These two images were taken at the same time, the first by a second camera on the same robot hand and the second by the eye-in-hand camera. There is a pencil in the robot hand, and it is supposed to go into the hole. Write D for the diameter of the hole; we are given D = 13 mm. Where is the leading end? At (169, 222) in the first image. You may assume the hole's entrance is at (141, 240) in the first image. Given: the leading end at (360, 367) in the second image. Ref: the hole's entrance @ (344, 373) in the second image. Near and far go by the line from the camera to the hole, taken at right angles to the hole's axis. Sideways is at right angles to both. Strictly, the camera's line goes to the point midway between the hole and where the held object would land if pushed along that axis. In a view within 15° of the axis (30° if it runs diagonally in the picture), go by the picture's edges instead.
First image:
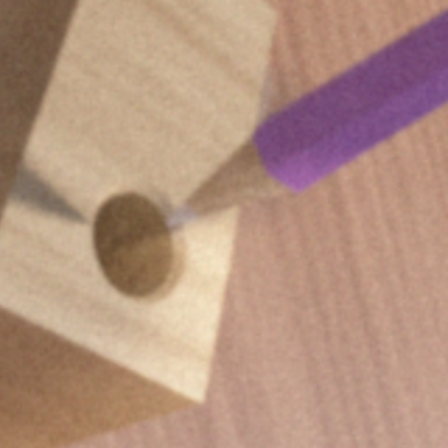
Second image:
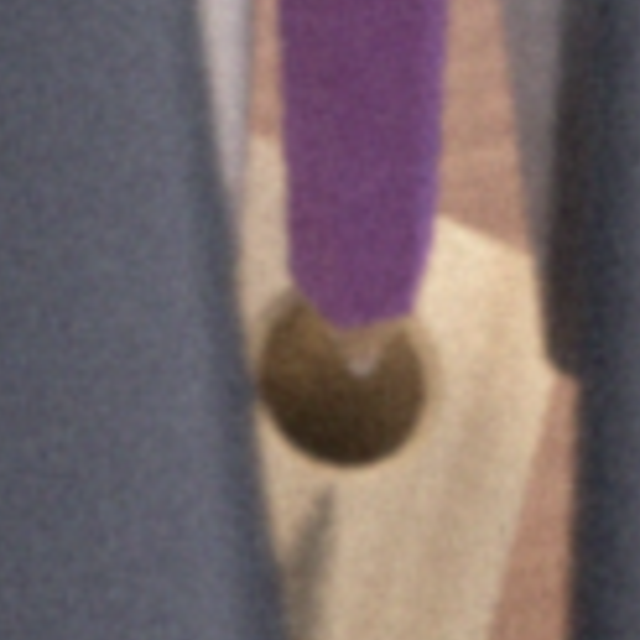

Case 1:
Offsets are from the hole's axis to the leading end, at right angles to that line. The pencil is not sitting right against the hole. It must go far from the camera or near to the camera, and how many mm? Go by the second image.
Far from the camera, by 2 mm.
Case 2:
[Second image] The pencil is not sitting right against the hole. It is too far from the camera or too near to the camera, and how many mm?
Too near to the camera, by 2 mm.
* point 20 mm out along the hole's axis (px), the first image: (289, 189)
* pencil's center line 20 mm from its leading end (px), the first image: (313, 135)
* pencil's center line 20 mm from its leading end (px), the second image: (361, 226)
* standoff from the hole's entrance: 6 mm
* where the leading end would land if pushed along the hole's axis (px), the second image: (342, 401)
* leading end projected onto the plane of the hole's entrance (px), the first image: (128, 237)
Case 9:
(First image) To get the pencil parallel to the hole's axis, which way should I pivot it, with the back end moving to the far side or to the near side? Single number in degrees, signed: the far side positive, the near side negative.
-5
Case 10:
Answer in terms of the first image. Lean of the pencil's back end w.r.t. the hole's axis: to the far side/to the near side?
far side
